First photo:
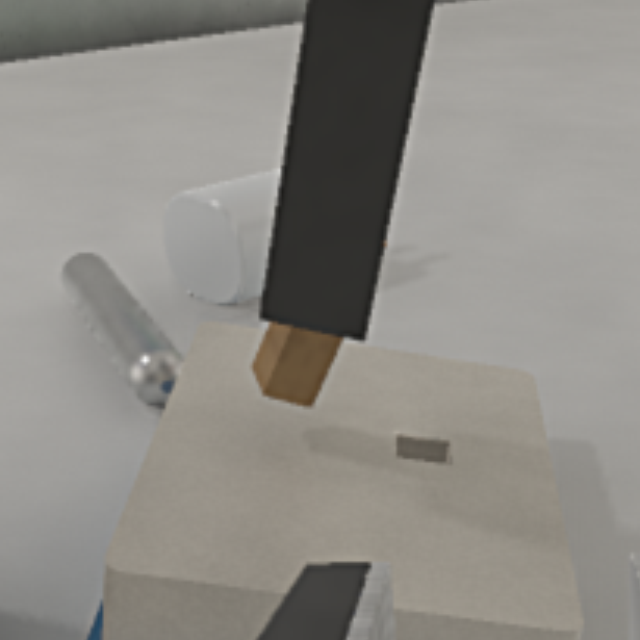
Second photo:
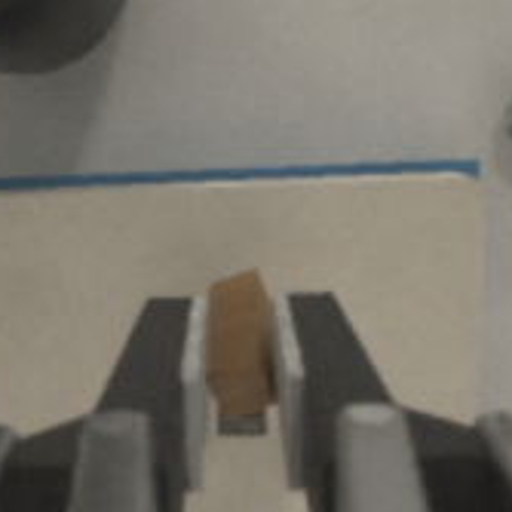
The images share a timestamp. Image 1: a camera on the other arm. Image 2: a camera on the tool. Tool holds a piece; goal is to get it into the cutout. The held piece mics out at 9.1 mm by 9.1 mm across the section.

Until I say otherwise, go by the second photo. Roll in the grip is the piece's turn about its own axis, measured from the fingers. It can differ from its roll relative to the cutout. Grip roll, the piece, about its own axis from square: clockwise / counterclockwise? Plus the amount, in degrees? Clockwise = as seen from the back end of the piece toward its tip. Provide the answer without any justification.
Counterclockwise, 20°
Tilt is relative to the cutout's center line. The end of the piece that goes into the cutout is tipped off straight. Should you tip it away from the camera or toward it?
away
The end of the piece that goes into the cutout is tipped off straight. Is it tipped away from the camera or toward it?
toward
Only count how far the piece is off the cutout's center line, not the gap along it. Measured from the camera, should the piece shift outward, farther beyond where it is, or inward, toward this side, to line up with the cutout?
Outward
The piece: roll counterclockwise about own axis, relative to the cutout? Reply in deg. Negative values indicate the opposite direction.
+20
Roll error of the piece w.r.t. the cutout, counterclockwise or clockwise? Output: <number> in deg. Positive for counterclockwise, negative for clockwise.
+20
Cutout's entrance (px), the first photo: x=423, y=448
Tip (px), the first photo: x=280, y=389
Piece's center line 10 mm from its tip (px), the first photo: x=303, y=338
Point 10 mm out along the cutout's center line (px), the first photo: x=432, y=394
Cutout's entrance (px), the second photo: x=242, y=414
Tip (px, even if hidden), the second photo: x=241, y=295
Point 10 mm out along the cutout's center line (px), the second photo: x=243, y=432
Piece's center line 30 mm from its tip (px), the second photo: x=242, y=387
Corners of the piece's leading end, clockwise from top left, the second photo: x=213, y=284, x=254, y=269, x=270, y=306, x=229, y=320
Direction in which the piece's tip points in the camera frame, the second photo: [0.04, -0.54, 0.84]
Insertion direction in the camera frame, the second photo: [0.04, -0.28, 0.96]
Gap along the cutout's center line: 7 mm
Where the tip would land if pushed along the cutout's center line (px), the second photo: x=241, y=288
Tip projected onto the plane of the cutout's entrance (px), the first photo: x=276, y=425
